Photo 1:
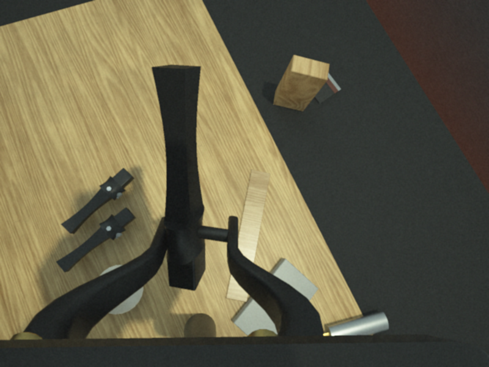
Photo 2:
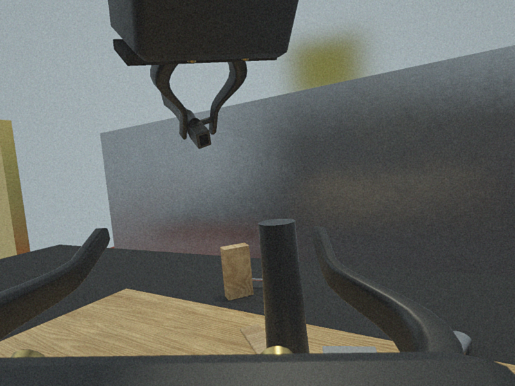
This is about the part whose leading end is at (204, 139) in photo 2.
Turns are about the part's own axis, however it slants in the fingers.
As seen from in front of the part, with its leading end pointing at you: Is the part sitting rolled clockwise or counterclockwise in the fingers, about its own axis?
Counterclockwise

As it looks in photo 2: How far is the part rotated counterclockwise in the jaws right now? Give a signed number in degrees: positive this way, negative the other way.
12
